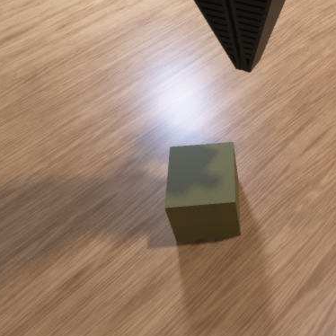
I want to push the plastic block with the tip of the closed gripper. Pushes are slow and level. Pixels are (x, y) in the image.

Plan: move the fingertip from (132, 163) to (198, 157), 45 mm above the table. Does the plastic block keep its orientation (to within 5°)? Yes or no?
No
